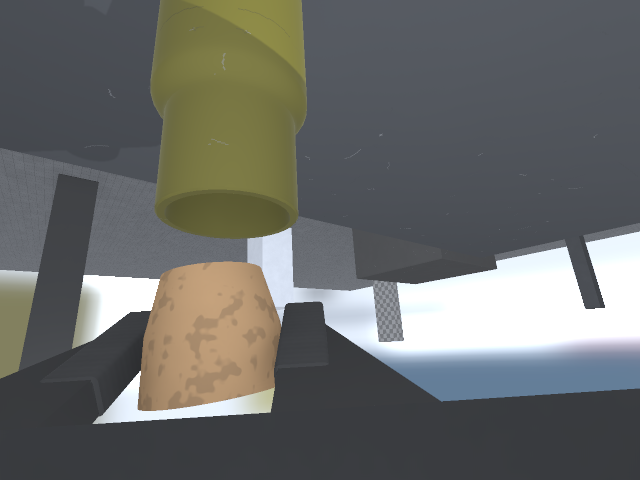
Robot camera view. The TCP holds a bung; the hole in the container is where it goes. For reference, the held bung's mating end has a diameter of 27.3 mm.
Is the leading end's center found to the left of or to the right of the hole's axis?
left

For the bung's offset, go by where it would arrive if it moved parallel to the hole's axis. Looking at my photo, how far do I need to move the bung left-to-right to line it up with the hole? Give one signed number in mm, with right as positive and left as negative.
+3 mm

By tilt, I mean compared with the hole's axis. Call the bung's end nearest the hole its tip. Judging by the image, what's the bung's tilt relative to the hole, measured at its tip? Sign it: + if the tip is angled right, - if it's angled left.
-5°
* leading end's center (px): x=213, y=274
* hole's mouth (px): x=230, y=219
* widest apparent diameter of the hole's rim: 125 px
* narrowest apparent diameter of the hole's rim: 43 px
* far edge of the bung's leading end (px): x=214, y=283
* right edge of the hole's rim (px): x=288, y=221
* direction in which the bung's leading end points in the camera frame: [-0.14, -0.95, 0.28]
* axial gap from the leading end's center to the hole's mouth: 13 mm
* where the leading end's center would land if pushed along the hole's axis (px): x=215, y=219
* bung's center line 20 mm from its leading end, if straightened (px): x=209, y=369
